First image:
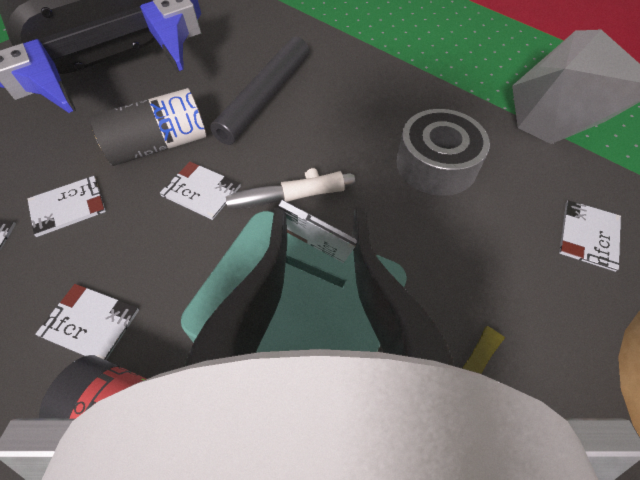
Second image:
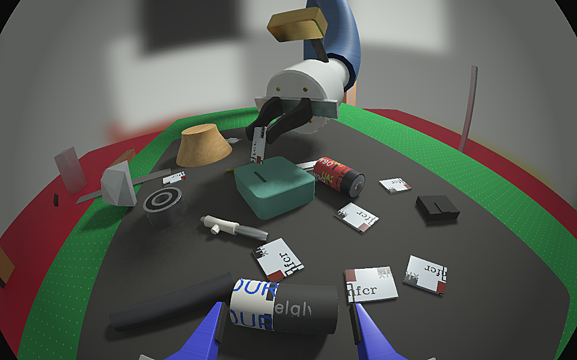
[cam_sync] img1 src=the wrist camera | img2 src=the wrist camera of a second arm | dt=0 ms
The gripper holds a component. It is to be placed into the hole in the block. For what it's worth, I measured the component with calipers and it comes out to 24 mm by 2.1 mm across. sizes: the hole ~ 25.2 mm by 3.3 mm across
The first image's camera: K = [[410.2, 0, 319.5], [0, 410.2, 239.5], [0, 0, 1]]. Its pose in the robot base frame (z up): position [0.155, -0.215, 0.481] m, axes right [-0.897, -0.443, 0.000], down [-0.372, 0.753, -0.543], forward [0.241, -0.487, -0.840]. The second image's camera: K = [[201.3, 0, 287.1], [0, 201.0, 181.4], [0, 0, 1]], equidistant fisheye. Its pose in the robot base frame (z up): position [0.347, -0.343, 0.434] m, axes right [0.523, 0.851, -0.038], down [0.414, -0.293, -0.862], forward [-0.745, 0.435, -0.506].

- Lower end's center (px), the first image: (314, 244)
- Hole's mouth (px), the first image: (314, 270)
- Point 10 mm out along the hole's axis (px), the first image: (313, 257)
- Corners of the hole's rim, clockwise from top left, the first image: (287, 254), (346, 280), (342, 287), (283, 261)
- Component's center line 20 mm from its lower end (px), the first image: (316, 232)
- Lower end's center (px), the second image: (256, 162)
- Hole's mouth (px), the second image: (259, 176)
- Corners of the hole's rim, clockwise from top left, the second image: (253, 171), (256, 170), (267, 181), (264, 182)
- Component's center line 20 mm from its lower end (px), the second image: (258, 140)
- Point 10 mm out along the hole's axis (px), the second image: (258, 166)
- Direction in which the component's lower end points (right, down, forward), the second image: [-0.12, 0.97, 0.19]
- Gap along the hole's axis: 15.2 mm
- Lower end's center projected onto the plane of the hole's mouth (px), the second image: (258, 177)
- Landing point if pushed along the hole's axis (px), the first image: (315, 265)
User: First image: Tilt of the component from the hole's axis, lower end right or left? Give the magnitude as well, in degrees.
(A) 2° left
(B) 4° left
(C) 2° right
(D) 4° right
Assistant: A
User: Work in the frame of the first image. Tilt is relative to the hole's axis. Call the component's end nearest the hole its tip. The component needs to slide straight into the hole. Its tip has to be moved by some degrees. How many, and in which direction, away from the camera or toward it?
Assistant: 22 degrees, toward the camera.
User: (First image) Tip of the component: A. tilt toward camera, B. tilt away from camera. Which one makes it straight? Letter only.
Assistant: A
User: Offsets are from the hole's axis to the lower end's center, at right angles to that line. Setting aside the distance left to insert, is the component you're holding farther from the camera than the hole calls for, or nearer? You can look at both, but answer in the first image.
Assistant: Farther
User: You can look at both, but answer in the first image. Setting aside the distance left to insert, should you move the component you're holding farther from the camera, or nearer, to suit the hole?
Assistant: Nearer
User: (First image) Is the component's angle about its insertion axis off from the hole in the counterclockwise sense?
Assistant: No.
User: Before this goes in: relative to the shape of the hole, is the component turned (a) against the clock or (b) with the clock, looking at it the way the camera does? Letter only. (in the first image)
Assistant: b
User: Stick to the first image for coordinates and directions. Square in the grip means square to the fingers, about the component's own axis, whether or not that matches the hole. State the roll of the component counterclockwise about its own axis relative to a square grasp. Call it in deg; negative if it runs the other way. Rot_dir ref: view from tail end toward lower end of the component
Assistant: -28
